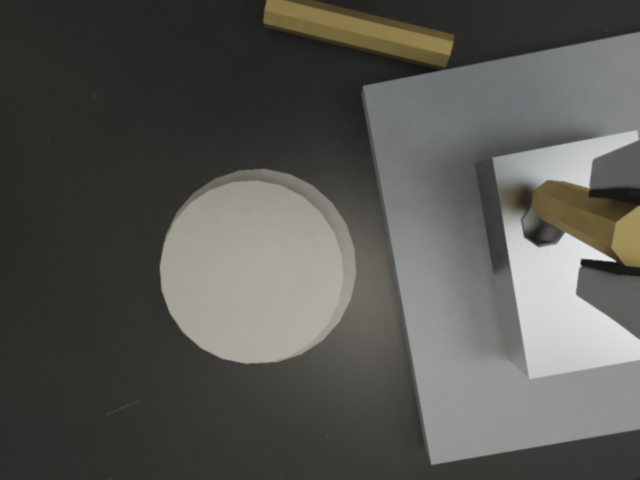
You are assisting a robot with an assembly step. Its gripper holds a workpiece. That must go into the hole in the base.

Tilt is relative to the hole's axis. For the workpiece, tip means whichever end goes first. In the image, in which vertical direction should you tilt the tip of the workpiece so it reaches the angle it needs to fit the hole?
Down
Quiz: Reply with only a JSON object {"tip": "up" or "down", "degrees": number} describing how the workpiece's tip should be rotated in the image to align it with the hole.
{"tip": "down", "degrees": 7}
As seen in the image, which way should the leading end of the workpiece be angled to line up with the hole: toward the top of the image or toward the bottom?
bottom
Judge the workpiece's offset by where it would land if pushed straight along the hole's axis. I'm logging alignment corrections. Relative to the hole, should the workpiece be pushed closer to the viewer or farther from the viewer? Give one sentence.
It should be pushed farther from the viewer.
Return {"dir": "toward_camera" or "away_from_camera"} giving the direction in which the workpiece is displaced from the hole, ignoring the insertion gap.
{"dir": "toward_camera"}
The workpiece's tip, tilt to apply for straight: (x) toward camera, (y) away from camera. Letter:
x
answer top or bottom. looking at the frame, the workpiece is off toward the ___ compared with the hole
top
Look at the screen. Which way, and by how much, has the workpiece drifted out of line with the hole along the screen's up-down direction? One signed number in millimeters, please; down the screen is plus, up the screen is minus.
-7.4 mm
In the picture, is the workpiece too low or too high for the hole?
It's too high in the picture.
